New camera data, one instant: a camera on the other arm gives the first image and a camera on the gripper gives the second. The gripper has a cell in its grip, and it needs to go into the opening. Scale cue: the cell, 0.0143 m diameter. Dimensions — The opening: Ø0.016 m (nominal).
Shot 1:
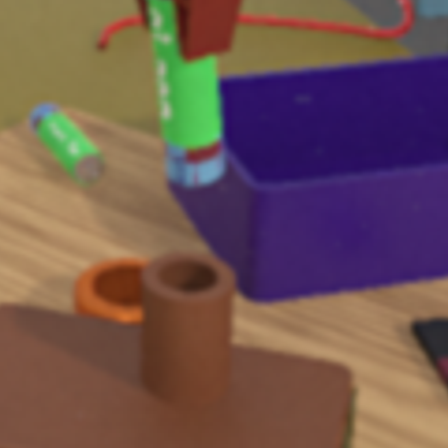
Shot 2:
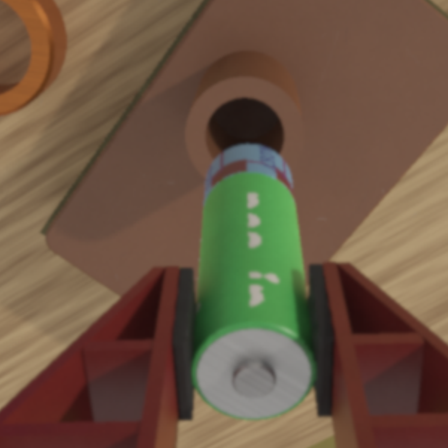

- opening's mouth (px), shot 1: (188, 275)
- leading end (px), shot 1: (194, 170)
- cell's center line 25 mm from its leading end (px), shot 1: (186, 82)
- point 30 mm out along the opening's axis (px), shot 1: (191, 172)
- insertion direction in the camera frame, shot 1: [0.01, 0.94, 0.33]
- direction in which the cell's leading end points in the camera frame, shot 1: [0.13, 0.91, 0.39]
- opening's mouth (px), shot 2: (244, 136)
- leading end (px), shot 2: (248, 183)
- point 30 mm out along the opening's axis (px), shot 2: (241, 183)
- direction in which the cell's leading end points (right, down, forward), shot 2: [0.00, -0.51, 0.86]
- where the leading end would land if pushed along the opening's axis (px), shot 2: (250, 135)
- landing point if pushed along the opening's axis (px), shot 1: (191, 278)
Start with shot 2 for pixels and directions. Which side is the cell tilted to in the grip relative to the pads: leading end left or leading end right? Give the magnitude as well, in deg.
0°
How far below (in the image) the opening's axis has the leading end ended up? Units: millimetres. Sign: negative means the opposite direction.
-0.4
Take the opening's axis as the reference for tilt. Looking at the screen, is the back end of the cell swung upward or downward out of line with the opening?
downward
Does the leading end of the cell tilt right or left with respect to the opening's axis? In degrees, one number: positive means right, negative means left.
-1
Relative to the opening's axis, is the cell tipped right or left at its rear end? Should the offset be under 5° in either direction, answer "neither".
neither
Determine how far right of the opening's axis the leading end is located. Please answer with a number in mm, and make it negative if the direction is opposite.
1.2
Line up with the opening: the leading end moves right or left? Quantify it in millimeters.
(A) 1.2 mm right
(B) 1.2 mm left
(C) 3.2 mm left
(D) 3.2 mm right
B
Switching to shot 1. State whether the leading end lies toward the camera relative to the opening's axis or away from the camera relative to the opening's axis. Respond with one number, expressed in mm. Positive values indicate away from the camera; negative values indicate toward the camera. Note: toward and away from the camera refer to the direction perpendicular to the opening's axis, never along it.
-0.9
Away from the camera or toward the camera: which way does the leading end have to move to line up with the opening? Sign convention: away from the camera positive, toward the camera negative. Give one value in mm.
0.9
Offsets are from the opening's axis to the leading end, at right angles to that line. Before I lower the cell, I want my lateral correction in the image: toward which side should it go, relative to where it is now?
The left.
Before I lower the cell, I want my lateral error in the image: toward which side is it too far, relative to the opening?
The right.
